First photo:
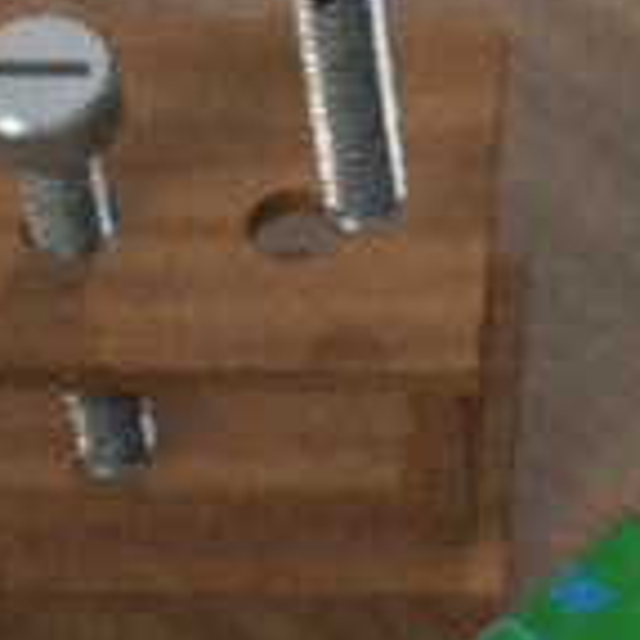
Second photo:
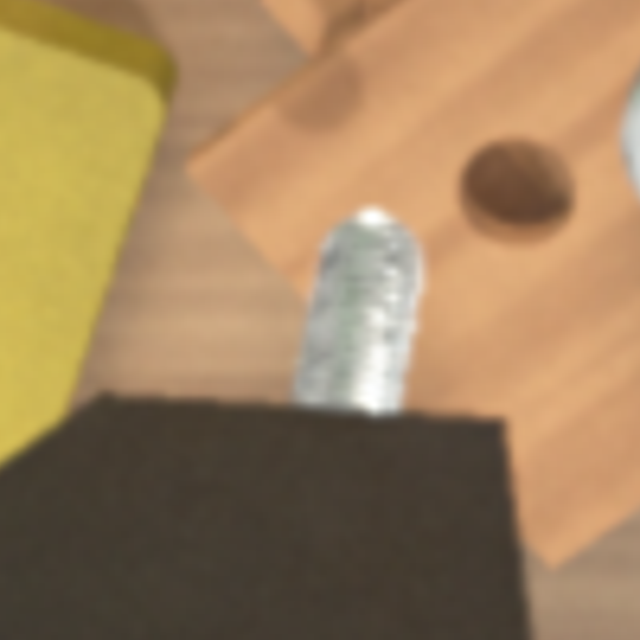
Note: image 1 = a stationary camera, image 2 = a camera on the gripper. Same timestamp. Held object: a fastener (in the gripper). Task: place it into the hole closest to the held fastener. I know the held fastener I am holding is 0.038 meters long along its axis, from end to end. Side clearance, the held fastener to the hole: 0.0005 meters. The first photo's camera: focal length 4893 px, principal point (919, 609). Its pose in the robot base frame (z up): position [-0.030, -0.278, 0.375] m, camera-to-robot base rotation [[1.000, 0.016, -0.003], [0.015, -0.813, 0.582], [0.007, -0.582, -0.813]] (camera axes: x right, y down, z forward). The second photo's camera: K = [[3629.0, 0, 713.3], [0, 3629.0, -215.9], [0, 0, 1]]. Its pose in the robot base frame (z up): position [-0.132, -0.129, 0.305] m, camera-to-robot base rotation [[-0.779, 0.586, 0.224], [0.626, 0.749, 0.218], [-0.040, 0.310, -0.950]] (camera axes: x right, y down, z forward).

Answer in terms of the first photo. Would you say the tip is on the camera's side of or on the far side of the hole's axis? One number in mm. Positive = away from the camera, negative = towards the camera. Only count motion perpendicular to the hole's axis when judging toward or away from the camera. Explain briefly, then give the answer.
The first photo: tip at (363, 203), hole at (293, 225)
The second photo: tip at (371, 255), hole at (517, 192)
Let g be the gap along the axis, d the offset away from the first photo's camera, and s the offset to the right in the first photo
s ≈ 4.5 mm
In the first photo it looks 0.7 mm out along the axis: 0.65 g + 0.76 d - 0.01 s = 0.7
In the second photo it looks -6.3 mm across the axis (right is positive): 0.88 d - 0.47 s = -6.3
Solving: g = 6.7 mm, d = -4.8 mm
Answer: -4.8
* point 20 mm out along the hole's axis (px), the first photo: (260, 7)
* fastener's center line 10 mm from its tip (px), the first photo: (348, 86)
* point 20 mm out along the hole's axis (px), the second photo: (476, 377)
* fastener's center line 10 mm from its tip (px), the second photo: (353, 356)
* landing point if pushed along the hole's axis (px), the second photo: (388, 198)
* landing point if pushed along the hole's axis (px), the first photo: (372, 272)
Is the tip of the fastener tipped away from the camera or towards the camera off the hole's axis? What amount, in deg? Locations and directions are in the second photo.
1 deg towards
